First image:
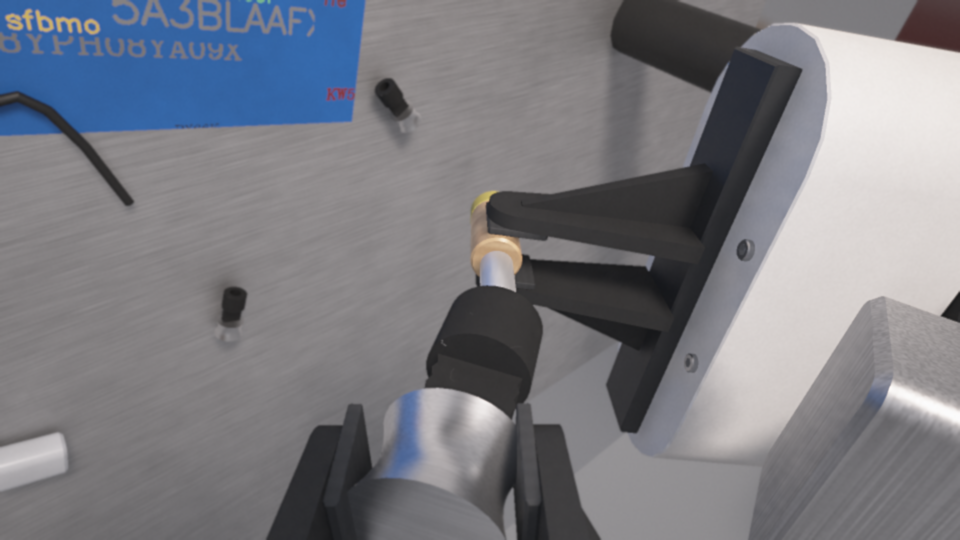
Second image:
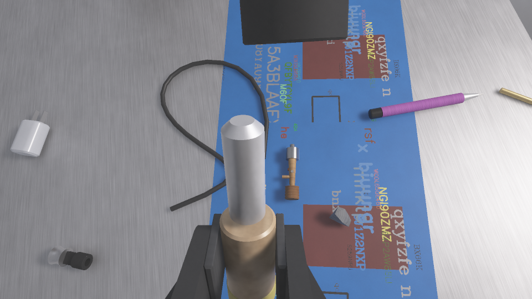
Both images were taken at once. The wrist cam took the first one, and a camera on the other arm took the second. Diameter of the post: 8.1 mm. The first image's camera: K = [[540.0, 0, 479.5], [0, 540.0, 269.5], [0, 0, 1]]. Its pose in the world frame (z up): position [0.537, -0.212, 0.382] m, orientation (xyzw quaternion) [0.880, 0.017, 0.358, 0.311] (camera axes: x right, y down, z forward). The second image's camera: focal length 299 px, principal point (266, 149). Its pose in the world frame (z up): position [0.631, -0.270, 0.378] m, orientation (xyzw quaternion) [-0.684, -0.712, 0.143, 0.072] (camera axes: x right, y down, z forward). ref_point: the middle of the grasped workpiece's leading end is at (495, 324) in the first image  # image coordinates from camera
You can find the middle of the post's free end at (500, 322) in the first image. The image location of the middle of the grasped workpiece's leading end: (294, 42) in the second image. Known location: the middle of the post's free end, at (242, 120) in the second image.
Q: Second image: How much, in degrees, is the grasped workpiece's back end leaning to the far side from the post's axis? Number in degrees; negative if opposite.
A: 14
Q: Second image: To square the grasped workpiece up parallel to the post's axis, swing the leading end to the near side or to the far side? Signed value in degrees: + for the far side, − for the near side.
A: 14
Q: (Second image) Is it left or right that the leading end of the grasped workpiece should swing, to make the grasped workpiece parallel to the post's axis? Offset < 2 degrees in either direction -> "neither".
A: Left
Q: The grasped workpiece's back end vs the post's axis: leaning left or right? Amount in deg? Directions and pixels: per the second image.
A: 3 degrees left
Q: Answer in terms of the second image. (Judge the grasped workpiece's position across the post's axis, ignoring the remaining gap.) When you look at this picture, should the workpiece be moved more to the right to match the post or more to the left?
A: left
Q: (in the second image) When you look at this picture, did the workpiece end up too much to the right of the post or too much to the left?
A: right
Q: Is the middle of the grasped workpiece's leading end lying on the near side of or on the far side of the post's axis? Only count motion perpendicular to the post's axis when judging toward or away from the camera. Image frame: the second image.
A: Far side
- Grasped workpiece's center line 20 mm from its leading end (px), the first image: (467, 406)
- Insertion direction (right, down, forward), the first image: [-0.01, -0.53, 0.85]
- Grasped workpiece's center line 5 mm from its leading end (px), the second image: (293, 9)
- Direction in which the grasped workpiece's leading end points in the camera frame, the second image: [0.05, 0.94, 0.33]
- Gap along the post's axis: 13.0 mm
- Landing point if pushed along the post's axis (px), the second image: (291, 112)
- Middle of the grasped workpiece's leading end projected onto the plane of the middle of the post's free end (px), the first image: (493, 284)
